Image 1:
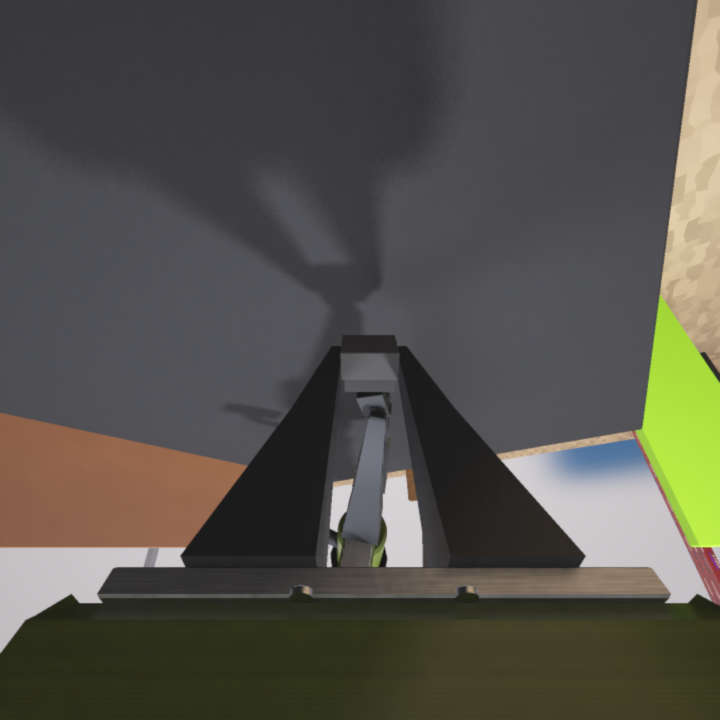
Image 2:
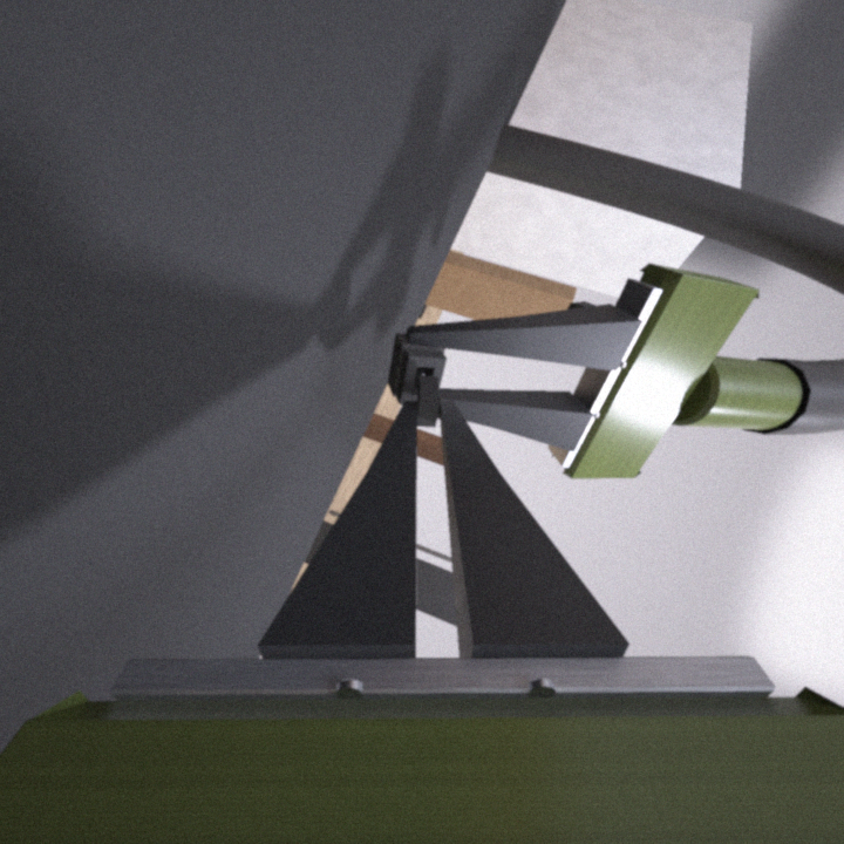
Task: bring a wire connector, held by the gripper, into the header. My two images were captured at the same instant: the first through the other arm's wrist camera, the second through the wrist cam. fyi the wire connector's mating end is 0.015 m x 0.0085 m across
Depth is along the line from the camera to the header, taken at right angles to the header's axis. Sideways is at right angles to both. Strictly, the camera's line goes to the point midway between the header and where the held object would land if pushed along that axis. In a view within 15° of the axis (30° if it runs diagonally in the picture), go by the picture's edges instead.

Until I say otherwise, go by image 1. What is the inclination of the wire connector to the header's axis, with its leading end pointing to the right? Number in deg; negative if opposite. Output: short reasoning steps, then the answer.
Leading end at [369, 391]
10 mm back along its center line: [374, 403]
If it were straight, that would be at [369, 405]
The difference has a component of 5.1 px to the right
At about 1.75 px/mm, that's 5.1 / 1.75 = 2.9 mm
Its tail end leans asin(2.9 / 10) = 17° that way, so its leading end points to the left
Final answer: -17

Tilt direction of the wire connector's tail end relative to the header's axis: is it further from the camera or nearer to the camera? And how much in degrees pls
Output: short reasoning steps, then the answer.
Leading end at [369, 391]
10 mm back along its center line: [374, 403]
If it were straight, that would be at [369, 405]
The difference has a component of 2.0 px further from the camera
At about 1.01 px/mm, that's 2.0 / 1.01 = 2.0 mm
Its tail end leans asin(2.0 / 10) = 12° that way, so its leading end points nearer to the camera
Final answer: Further, 12°

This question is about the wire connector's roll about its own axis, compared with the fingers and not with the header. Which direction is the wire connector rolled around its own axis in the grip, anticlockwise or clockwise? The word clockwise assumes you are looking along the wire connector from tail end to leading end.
Clockwise

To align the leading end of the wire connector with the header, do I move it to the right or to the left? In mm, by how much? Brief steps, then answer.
Leading end at [369, 391], header at [368, 382]
Gap along the axis ≈ 4.7 mm
Pushed straight in, it lands at [369, 383]
Its miss has a component of 0.7 px to the right
Scale that way ≈ 1.82 px/mm
Offset = 0.7 / 1.82 = 0.4 mm
Final answer: Left, 0.4 mm

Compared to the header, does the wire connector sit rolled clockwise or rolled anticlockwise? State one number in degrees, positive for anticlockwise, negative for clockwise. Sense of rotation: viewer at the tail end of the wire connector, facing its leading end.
8

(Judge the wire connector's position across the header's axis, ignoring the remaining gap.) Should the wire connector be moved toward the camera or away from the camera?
away from the camera

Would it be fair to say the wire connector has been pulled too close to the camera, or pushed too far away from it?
pulled
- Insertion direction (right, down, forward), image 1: [0.00, -0.89, -0.46]
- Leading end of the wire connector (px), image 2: [427, 387]
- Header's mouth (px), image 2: [423, 381]
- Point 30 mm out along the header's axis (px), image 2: [441, 415]
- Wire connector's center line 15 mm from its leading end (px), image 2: [427, 410]
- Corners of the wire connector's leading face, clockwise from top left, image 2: [419, 375], [438, 376], [434, 398], [417, 397]
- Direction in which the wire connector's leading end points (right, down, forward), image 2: [-0.01, -0.78, 0.63]
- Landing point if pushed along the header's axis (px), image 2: [424, 382]

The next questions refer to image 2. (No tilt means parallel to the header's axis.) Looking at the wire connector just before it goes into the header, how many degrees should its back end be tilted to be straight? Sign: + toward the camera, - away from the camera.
+8°

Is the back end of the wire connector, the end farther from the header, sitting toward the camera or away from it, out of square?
Away from it
